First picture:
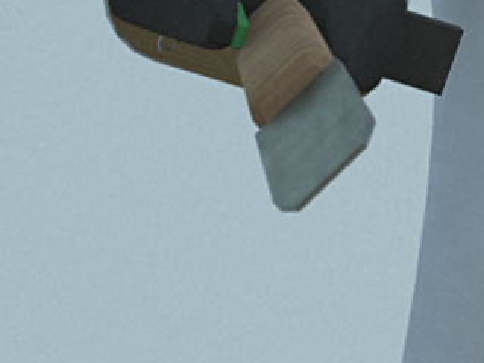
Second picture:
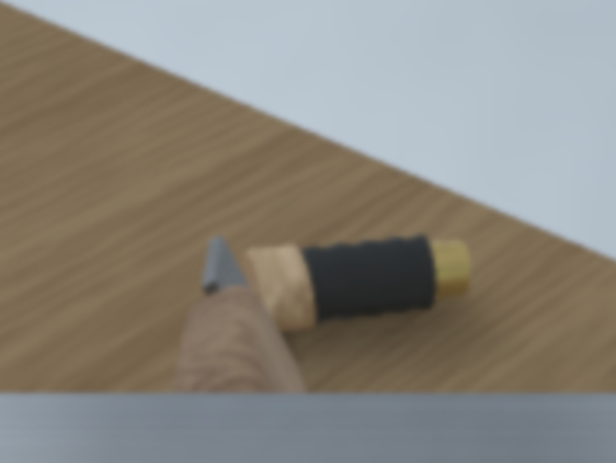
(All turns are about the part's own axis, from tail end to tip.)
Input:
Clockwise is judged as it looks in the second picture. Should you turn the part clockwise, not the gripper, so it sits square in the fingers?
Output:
Yes

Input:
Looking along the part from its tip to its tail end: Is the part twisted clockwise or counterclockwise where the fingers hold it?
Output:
Clockwise

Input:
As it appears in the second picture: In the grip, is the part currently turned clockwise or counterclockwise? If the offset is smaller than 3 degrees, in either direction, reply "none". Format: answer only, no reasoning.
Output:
Counterclockwise

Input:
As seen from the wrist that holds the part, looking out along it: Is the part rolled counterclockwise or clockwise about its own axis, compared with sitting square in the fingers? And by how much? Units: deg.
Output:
28 degrees counterclockwise
